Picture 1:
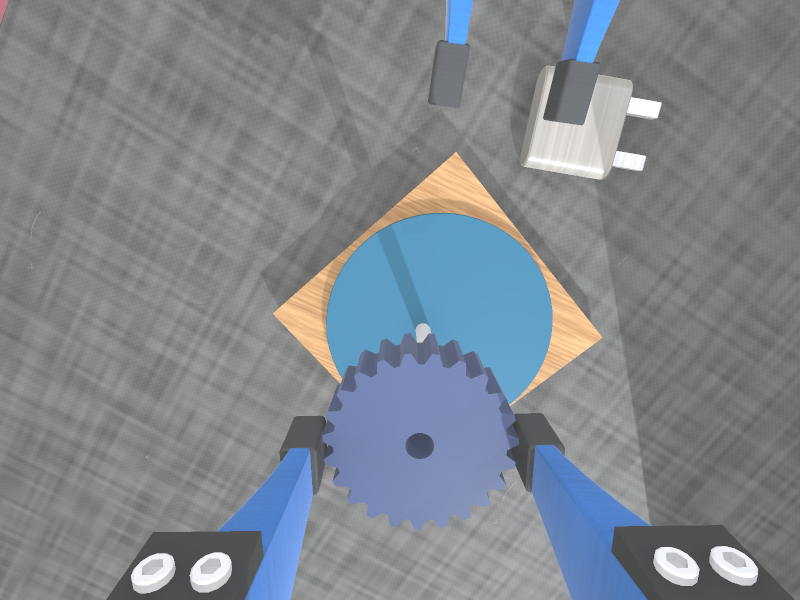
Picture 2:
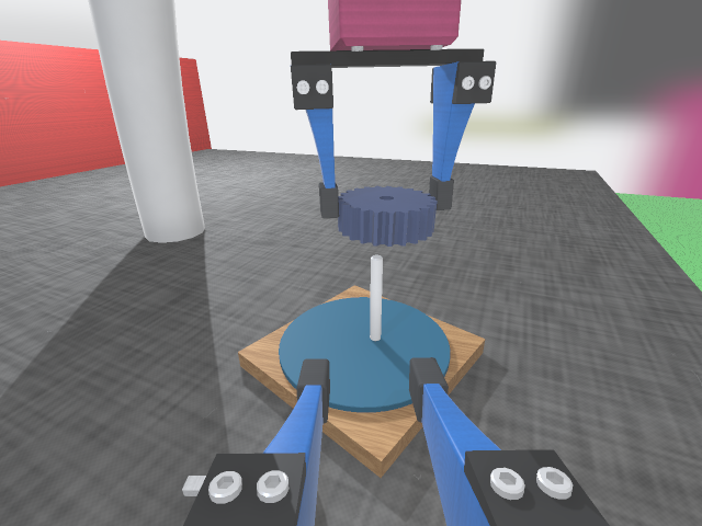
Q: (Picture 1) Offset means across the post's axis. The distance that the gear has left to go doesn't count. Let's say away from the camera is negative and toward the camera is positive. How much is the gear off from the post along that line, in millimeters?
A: -3.0 mm

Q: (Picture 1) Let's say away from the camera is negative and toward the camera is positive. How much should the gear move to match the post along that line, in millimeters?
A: +3.0 mm

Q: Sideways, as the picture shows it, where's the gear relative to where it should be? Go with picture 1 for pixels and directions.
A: Too far left

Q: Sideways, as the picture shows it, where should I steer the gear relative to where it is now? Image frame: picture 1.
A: Further right
